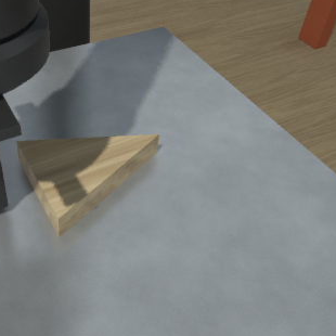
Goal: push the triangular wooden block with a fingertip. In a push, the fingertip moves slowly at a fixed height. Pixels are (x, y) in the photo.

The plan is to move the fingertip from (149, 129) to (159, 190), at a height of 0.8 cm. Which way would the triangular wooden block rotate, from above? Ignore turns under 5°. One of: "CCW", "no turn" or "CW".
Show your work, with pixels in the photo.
In the photo, it goes mostly down.
The center of mass is at (80, 171).
The push's line passes right of the center of mass.
Pushing down, right of the center of mass, turns it clockwise.
Answer: CW
